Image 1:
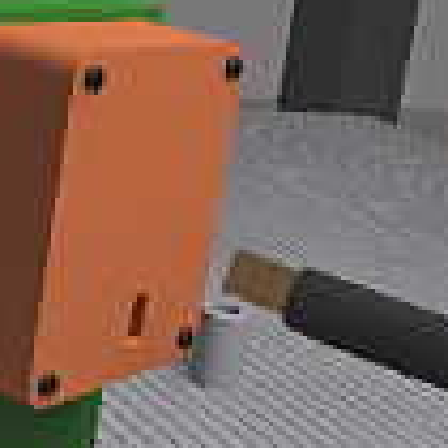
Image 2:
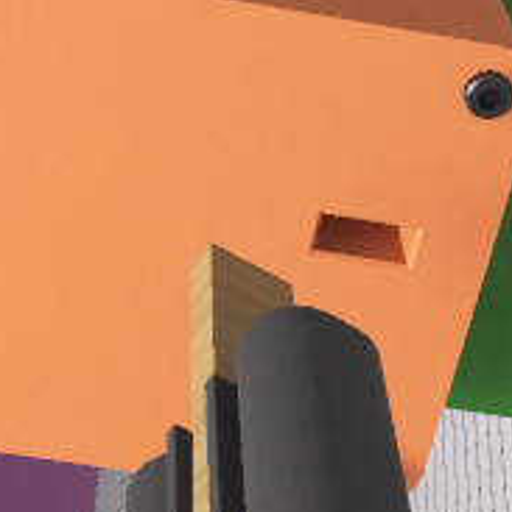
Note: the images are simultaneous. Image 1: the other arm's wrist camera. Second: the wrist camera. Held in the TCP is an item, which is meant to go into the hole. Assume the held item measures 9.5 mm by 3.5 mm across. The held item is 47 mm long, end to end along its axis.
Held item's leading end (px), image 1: [231, 270]
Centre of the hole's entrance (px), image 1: [138, 318]
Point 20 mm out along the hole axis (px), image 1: [213, 348]
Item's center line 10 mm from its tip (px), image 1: [270, 285]
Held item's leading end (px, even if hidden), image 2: [241, 271]
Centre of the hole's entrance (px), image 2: [365, 241]
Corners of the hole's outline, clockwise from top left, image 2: [322, 215], [418, 231], [408, 267], [313, 252]
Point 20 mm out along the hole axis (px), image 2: [388, 351]
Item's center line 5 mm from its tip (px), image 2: [243, 303]
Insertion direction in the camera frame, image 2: [-0.01, -0.37, 0.93]
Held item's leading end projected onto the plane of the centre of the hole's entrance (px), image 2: [234, 178]
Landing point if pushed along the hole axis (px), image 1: [163, 246]

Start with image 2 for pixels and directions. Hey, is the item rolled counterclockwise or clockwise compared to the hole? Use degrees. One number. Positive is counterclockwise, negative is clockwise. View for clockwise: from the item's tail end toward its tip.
-21.4

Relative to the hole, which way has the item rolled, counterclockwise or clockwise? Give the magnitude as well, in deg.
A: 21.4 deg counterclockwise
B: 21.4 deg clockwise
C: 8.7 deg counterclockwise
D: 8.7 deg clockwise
B

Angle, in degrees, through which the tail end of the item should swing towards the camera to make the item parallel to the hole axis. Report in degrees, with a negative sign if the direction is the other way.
+3.1

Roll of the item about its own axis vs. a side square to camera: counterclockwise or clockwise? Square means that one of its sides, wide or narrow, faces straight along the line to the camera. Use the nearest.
Clockwise

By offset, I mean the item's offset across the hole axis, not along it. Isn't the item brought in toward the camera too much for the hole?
Yes

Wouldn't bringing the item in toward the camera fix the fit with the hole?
No

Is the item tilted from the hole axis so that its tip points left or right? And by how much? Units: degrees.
1.2 deg right
